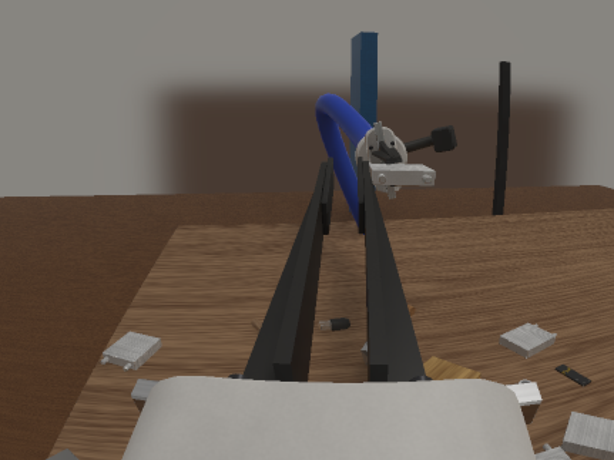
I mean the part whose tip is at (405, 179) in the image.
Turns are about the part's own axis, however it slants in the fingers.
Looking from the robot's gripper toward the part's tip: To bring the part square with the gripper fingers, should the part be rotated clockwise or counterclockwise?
Clockwise
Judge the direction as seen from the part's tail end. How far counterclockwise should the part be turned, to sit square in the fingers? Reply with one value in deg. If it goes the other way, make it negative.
-12.5
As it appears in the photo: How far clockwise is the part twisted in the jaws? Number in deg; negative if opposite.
12.5
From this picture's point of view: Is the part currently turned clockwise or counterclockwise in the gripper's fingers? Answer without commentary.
Clockwise
